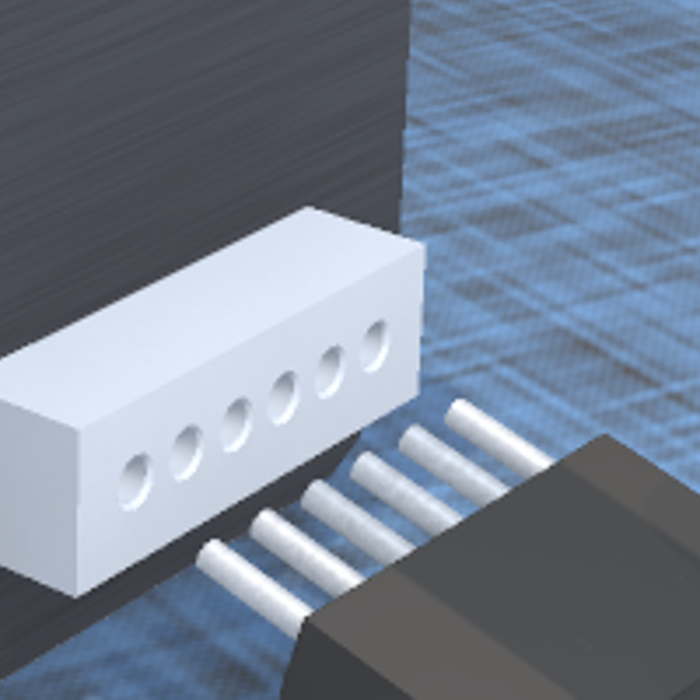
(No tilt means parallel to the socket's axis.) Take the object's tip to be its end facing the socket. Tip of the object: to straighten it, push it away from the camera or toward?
Away

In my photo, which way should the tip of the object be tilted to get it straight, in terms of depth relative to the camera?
Away from the camera

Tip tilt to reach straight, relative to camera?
7° away from the camera.

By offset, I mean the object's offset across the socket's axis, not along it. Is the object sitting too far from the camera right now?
No

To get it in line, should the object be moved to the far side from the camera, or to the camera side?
To the far side from the camera, 1.4 mm.

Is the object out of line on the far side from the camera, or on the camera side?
On the camera side, 1.4 mm.

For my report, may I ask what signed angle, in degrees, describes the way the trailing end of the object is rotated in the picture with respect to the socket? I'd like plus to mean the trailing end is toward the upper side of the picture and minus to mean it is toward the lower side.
-14°

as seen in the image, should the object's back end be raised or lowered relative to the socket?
it should be raised.

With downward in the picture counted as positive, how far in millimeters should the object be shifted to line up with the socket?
-2.3 mm
